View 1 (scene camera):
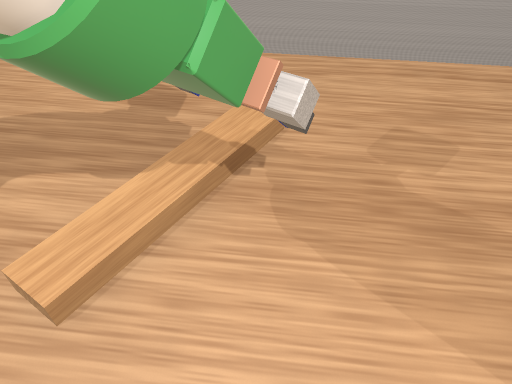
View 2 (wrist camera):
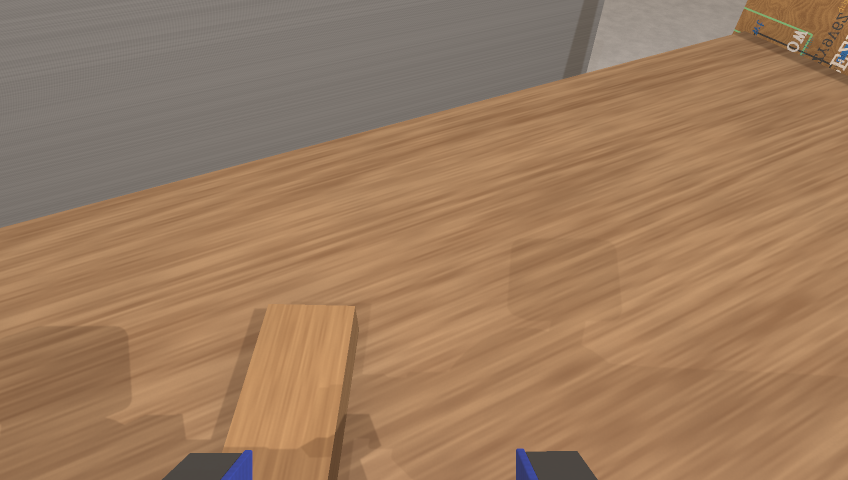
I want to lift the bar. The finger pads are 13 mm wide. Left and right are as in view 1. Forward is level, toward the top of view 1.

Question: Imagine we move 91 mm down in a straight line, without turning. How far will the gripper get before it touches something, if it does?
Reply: About 63 mm
